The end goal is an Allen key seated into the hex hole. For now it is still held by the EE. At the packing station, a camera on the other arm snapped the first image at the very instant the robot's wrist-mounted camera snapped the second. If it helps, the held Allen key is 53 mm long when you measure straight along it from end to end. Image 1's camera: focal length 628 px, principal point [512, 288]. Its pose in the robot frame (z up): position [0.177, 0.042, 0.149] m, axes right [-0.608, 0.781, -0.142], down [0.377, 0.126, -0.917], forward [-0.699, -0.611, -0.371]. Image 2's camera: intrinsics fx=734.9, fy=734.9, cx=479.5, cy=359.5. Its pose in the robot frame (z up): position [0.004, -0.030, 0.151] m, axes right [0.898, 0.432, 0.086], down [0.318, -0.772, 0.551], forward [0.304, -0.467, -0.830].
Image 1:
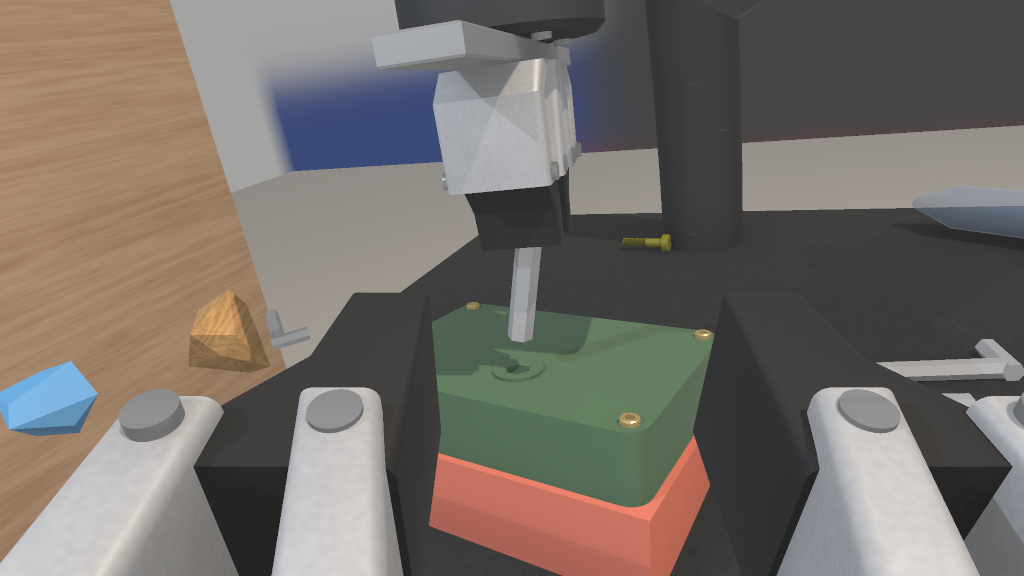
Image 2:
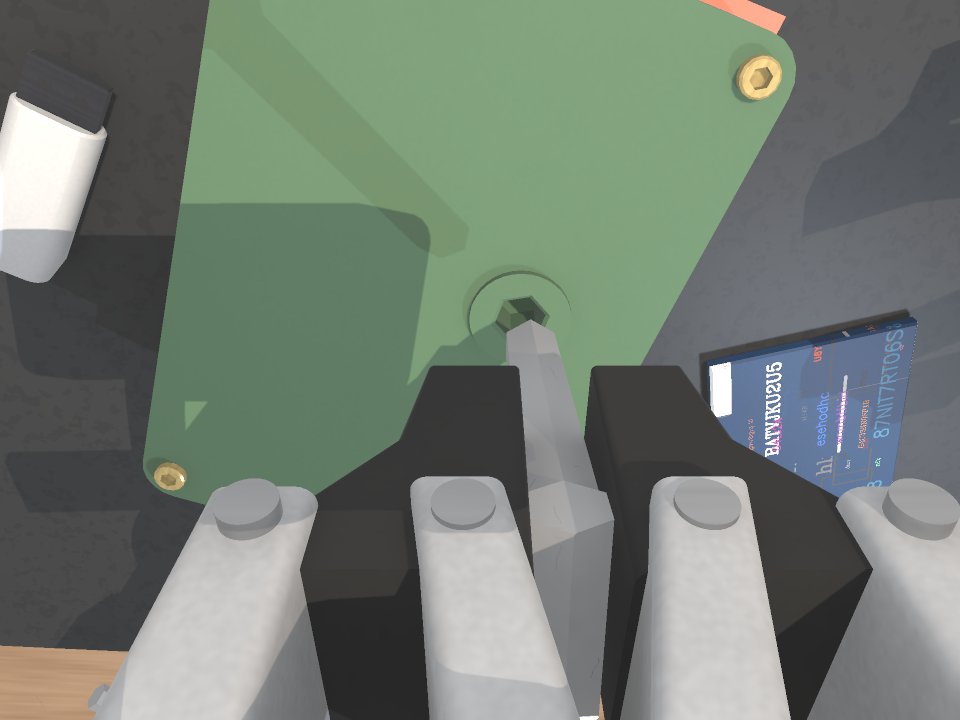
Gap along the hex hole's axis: 1.07 cm
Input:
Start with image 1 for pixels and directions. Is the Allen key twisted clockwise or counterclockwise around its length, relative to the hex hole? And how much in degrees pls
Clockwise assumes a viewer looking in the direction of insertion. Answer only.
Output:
Counterclockwise, 20°
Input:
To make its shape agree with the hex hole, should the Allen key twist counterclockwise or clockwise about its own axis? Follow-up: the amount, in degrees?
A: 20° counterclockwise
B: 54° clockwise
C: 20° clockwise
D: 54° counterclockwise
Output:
C
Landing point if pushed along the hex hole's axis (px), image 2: [527, 310]
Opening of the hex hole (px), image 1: [517, 368]
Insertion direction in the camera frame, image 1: [0.08, 0.96, 0.28]
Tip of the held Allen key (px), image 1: [519, 338]
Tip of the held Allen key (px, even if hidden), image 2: [529, 344]
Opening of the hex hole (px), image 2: [520, 320]
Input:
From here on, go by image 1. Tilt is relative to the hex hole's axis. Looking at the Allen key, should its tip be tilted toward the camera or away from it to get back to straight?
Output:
toward
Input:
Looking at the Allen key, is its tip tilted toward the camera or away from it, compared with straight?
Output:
away
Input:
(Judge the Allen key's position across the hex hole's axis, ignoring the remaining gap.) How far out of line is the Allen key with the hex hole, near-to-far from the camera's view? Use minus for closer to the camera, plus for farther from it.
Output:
-1.5 mm
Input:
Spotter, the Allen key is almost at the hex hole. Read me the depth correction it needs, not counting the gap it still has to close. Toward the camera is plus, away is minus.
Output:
-1.5 mm
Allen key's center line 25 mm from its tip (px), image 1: [526, 263]
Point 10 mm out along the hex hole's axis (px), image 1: [515, 339]
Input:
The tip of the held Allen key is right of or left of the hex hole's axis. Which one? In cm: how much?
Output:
Right, 0.15 cm
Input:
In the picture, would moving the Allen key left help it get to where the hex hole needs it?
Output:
Yes
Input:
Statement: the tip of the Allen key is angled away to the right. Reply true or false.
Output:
false
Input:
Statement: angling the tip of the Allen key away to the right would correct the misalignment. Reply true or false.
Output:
true
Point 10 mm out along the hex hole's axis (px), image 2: [522, 352]
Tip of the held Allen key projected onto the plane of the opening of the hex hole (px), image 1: [522, 369]
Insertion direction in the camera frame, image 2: [0.02, -0.52, 0.85]
